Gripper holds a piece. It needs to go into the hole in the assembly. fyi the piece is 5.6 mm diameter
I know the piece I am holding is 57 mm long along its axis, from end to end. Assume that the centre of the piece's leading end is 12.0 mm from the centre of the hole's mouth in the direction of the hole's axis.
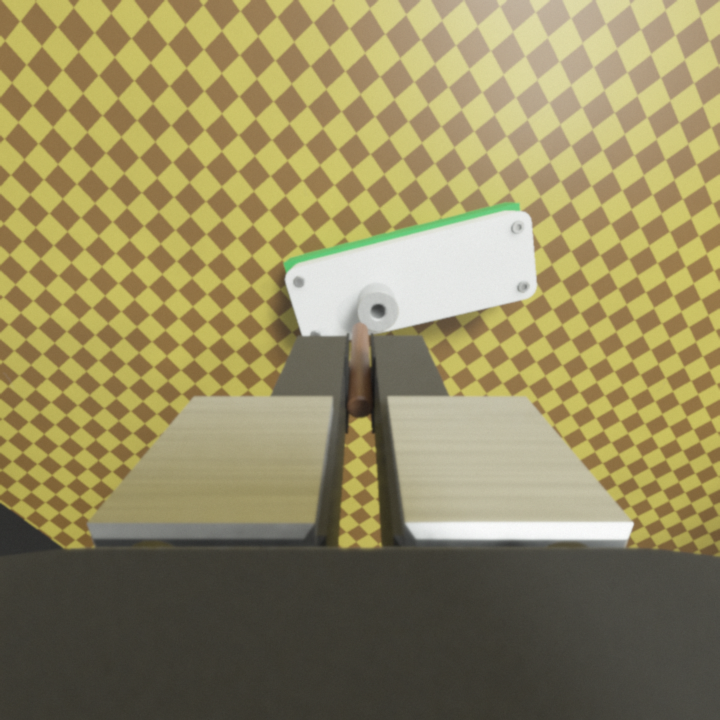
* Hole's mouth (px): [378, 311]
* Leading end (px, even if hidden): [360, 329]
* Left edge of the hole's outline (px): [370, 312]
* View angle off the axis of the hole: 15°
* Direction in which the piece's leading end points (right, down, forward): [0.00, -0.37, 0.93]
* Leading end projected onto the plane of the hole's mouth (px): [360, 320]

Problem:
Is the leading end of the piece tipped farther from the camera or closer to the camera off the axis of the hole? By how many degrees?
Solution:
0°

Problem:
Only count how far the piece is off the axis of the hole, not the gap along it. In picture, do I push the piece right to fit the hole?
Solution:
Yes

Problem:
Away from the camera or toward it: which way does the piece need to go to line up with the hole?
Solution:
toward
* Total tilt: 0°
